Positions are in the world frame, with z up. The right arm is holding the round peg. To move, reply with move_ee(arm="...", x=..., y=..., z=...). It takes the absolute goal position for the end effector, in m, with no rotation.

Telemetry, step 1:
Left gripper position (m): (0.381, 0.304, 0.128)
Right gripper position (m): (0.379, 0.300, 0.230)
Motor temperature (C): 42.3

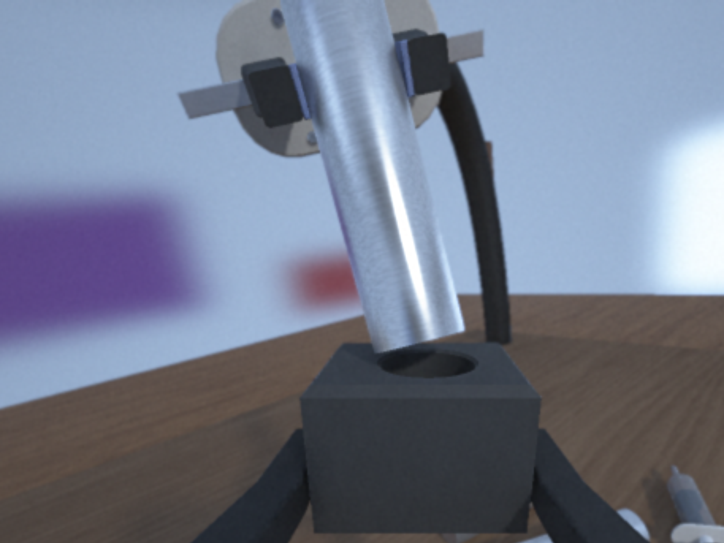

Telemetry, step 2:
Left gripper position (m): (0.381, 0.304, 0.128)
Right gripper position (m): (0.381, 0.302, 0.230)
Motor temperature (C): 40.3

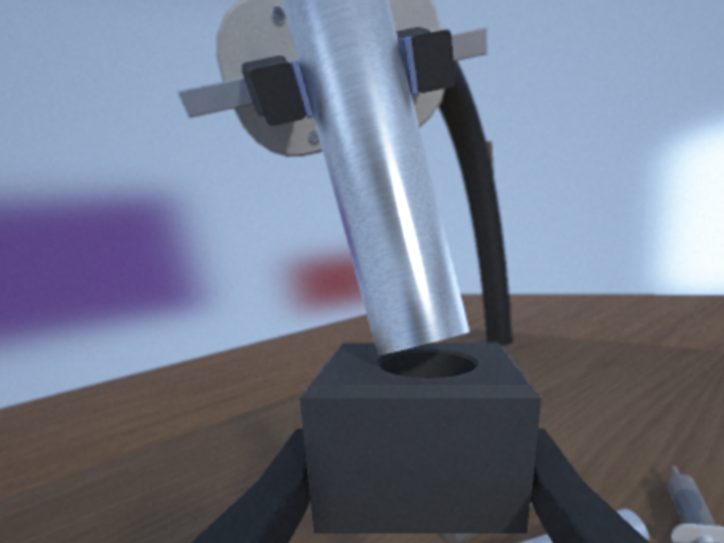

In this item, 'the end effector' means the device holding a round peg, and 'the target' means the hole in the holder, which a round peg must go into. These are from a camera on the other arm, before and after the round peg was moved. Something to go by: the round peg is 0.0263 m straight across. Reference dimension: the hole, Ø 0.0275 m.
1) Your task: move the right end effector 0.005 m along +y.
move_ee(arm="right", x=0.381, y=0.307, z=0.230)

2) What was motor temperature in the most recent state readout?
40.3 C
